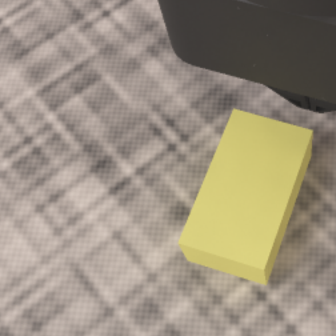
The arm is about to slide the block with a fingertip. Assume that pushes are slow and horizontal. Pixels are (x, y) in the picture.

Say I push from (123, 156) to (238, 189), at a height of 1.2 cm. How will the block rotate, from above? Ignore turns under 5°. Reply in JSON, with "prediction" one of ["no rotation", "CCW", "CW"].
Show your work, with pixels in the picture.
In the picture, it goes mostly right.
The center of mass is at (249, 196).
The push's line passes through the center of mass.
Pushing right, through the center of mass, slides it with almost no turn.
Answer: {"prediction": "no rotation"}
